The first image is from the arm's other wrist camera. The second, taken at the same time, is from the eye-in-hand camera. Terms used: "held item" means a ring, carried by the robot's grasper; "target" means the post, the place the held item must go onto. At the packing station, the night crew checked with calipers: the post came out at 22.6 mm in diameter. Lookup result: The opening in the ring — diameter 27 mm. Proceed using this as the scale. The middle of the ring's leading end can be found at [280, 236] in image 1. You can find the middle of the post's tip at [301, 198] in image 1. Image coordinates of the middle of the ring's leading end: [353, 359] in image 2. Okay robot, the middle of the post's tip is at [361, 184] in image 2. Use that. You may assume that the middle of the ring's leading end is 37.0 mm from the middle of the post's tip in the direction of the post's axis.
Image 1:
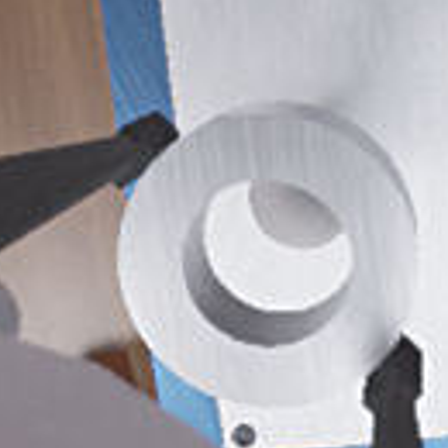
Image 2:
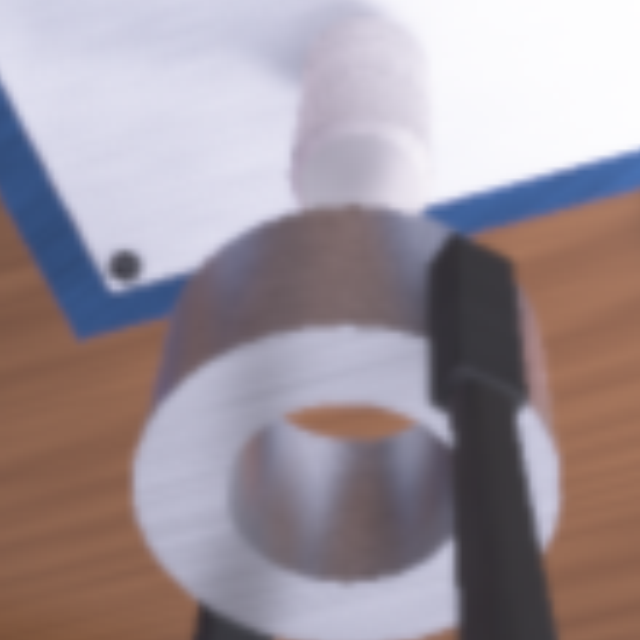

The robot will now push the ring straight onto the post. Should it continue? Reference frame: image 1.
Yes. It's lined up and straight, so slide it straight on.
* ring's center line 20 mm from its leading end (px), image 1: [267, 263]
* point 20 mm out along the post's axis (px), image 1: [291, 216]
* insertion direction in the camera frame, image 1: [0.00, -0.12, 0.99]
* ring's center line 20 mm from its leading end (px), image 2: [347, 487]
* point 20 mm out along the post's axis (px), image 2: [357, 271]
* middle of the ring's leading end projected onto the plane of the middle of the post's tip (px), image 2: [362, 184]
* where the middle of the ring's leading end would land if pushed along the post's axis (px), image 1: [301, 199]
